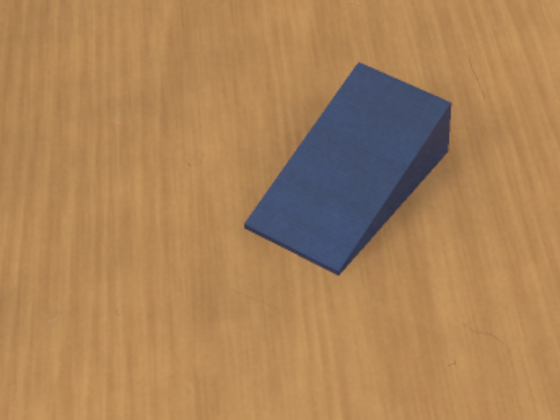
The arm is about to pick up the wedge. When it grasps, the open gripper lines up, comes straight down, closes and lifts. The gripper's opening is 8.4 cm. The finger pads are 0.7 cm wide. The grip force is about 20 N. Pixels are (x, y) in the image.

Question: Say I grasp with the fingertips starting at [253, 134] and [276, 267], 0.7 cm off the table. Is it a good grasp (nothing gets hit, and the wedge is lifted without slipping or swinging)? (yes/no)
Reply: no
